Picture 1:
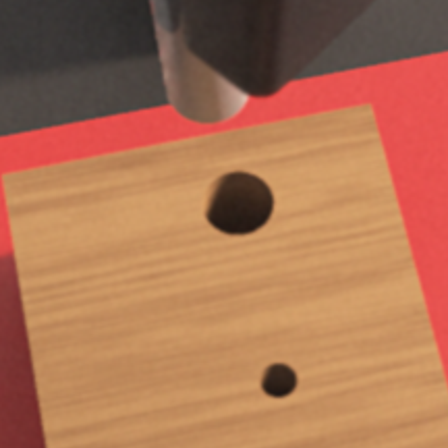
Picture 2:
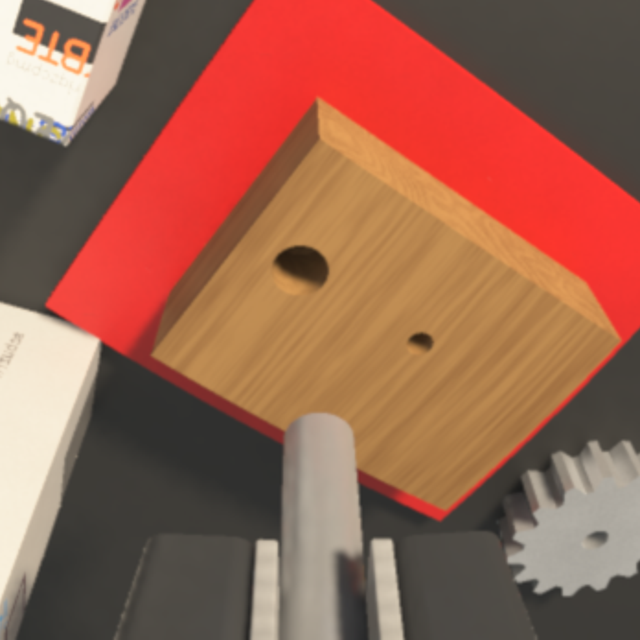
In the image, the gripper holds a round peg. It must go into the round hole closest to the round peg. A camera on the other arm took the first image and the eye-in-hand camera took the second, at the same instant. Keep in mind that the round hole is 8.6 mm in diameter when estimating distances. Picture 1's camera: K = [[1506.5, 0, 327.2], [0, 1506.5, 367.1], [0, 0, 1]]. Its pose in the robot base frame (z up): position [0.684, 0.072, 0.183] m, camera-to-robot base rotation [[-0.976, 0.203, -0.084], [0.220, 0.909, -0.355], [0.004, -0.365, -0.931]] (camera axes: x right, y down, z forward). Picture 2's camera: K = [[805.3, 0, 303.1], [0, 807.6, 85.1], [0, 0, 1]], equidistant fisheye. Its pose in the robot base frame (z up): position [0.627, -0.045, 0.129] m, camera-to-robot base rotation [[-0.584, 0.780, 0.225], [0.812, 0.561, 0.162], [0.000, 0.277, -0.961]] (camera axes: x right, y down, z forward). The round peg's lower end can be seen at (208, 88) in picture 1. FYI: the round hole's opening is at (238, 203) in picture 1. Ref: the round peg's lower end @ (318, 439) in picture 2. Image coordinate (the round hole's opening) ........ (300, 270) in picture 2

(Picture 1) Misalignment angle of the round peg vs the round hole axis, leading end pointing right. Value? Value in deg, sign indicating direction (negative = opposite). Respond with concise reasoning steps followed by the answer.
Leading end at (208, 88)
10 mm back along its center line: (200, 29)
If it were straight, that would be at (200, 29)
The difference has a component of 0.0 px left
At about 11.04 px/mm, that's 0.0 / 11.04 = 0.0 mm
Its back end leans asin(0.0 / 10) = 0° that way
Answer: 0
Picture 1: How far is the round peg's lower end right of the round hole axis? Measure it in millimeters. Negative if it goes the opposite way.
-1.8
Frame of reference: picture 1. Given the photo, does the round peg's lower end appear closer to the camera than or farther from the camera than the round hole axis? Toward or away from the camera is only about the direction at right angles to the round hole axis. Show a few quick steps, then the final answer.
Picture 1: leading end at (208, 88), round hole at (238, 203)
Picture 2: leading end at (318, 439), round hole at (300, 270)
Let g be the gap along the axis, d the offset away from picture 1's camera, and s the offset to the right in picture 1
s ≈ -1.8 mm
In picture 1 it looks 11.3 mm out along the axis: 0.47 g + 0.88 d + 0.01 s = 11.3
In picture 2 it looks 19.7 mm out along the axis: 0.49 g - 0.57 d - 0.66 s = 19.7
Solving: g = 32.5 mm, d = -4.5 mm
Answer: closer
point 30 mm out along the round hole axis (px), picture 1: (222, 62)
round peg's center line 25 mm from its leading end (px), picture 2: (322, 609)
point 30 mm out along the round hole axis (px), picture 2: (299, 396)
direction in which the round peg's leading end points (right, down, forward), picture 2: [0.00, -0.28, 0.96]
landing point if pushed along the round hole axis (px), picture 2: (315, 295)
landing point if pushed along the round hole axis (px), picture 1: (227, 239)
